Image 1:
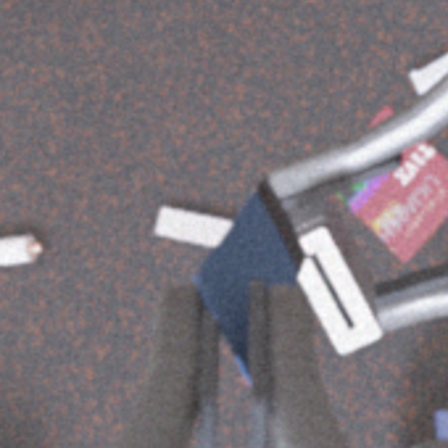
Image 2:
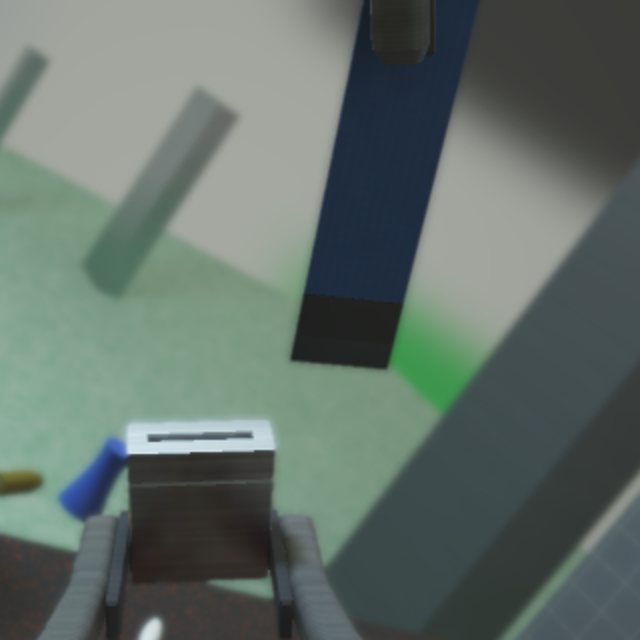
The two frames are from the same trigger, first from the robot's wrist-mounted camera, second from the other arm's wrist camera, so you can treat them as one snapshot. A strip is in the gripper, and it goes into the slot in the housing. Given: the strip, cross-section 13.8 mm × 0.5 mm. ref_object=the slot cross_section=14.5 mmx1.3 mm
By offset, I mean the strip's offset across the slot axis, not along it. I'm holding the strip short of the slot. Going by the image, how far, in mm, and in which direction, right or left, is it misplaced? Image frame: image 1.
7.4 mm, left

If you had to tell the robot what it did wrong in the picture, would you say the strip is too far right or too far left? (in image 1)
I'd say it's too far left.

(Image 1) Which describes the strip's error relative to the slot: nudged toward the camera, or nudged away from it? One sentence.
It's nudged toward the camera.

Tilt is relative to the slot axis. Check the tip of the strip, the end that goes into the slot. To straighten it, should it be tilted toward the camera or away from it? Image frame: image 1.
Toward the camera

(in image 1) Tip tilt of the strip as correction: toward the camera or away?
As correction, the tip should be tilted 6° toward the camera.

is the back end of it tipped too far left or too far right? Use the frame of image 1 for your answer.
left

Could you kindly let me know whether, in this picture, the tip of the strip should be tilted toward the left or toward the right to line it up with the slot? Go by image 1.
The tip should be tilted toward the left.

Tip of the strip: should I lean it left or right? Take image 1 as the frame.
Left.

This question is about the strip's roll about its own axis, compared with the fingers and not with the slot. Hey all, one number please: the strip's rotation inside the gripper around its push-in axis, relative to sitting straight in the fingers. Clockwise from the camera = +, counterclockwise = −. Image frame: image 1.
-29°

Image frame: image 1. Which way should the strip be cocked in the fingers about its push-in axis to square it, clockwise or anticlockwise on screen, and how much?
clockwise, 29°

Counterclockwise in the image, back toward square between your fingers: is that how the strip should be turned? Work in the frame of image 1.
No
